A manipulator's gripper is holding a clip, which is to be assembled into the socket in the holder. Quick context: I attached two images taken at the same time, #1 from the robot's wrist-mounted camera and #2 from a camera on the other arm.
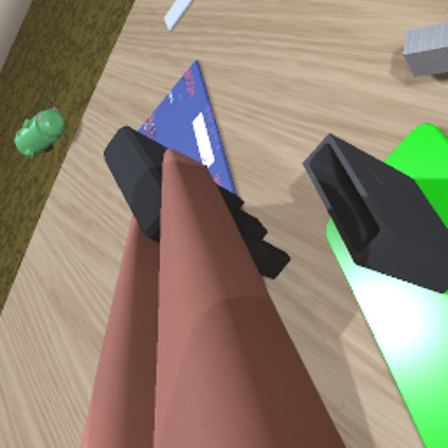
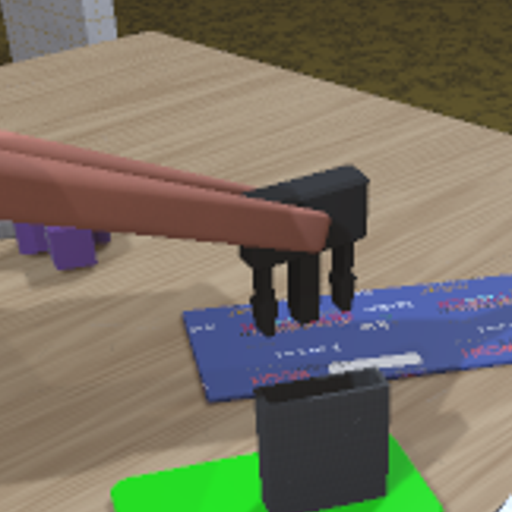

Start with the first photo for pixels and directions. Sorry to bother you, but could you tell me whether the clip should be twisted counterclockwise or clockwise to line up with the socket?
Clockwise

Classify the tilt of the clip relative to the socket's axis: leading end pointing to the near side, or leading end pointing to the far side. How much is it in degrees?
Far side, 4°

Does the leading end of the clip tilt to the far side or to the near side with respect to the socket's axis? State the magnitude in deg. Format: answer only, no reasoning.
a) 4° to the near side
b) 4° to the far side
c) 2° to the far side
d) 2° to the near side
b

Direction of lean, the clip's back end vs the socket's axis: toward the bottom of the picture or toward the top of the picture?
Up

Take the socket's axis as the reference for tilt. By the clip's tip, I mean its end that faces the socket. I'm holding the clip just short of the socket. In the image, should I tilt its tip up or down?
Up

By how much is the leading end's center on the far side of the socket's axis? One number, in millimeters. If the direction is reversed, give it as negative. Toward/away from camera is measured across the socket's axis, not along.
11.6

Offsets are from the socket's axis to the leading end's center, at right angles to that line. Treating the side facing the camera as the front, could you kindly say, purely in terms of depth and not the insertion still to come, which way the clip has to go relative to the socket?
Toward the front

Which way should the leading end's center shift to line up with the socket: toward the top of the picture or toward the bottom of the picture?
Up
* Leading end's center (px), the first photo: (255, 236)
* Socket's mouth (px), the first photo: (341, 194)
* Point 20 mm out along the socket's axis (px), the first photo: (277, 164)
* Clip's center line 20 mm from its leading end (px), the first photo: (191, 204)
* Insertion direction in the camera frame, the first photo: [0.80, 0.35, 0.48]
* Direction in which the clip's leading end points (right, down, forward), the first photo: [0.73, 0.42, 0.53]
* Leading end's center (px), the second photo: (304, 318)
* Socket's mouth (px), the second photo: (322, 386)
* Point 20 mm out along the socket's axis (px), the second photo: (320, 313)
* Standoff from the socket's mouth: 9.0 mm
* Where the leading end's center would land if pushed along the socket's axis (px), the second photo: (305, 349)
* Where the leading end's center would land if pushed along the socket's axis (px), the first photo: (284, 245)

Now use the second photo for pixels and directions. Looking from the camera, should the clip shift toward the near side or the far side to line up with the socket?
Near side

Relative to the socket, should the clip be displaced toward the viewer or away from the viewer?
Toward the viewer
